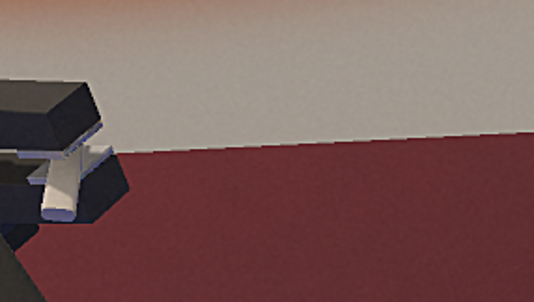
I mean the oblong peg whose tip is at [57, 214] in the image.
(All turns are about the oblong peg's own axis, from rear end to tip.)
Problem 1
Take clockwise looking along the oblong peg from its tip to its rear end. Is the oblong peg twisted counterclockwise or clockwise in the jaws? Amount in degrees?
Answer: Clockwise, 22 deg
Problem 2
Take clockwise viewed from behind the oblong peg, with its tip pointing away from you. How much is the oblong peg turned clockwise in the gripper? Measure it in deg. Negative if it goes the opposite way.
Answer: -22
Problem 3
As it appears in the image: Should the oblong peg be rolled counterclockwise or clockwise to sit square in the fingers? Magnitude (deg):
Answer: Counterclockwise, 22 deg
